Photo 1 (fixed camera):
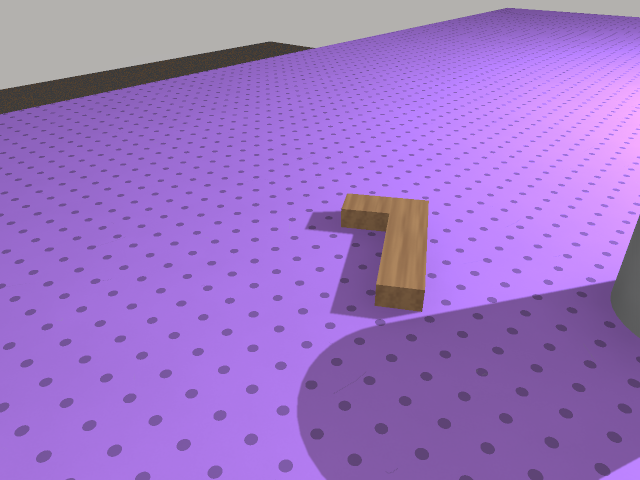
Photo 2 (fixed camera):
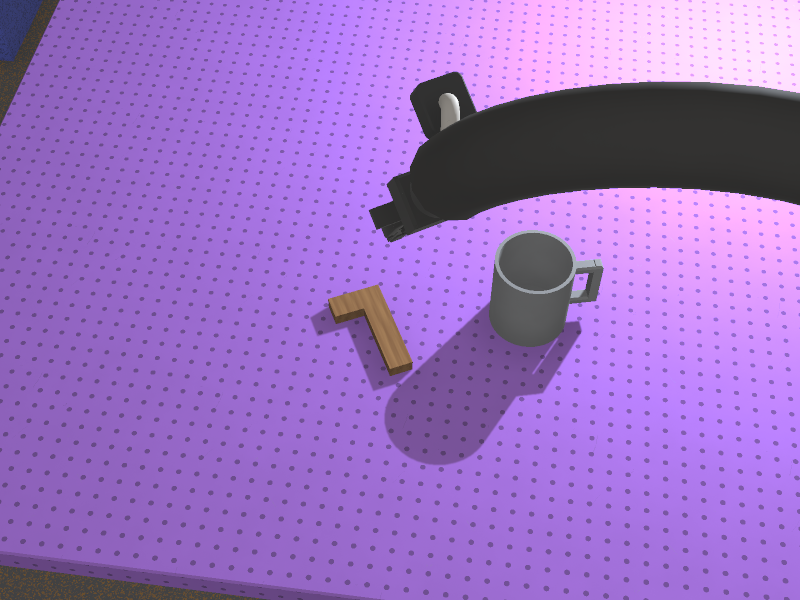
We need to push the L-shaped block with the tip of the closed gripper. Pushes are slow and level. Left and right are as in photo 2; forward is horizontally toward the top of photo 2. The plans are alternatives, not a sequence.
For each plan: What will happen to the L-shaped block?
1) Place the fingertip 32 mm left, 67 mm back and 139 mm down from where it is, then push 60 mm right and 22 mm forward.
It slides, and turns counterclockwise by about 30° (seen from above).
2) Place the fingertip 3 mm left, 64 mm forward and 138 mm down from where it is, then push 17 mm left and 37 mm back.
It slides, and turns counterclockwise by about 15° (seen from above).
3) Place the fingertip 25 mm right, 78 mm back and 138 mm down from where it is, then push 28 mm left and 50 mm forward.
It slides along with almost no turn.
